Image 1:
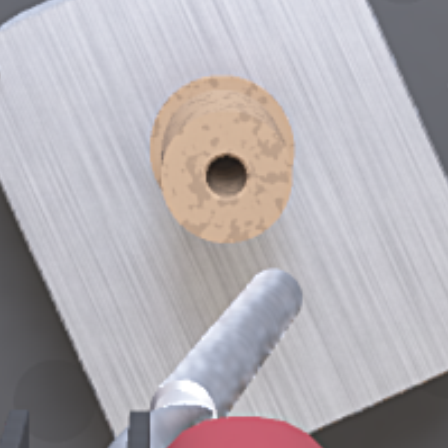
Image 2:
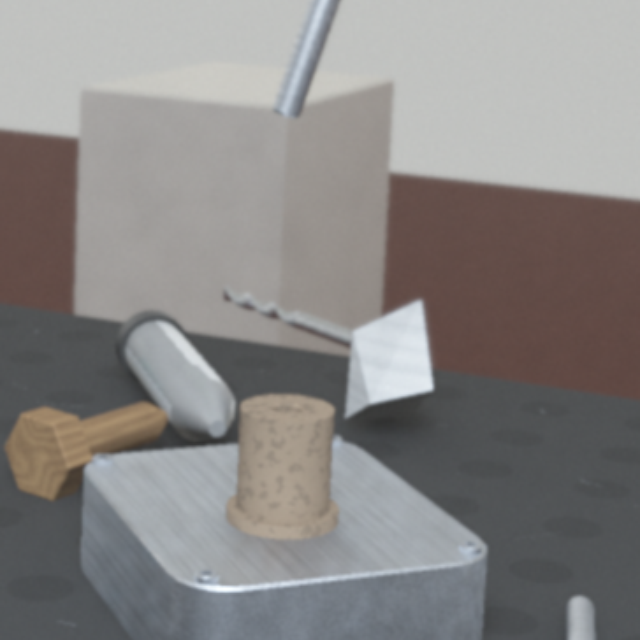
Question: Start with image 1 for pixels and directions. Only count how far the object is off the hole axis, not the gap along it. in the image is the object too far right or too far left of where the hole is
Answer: too far right
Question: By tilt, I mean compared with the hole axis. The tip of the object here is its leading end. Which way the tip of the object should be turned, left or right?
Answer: It should be turned to the left.
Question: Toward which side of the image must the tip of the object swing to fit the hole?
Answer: Left
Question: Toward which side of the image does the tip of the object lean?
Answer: Right
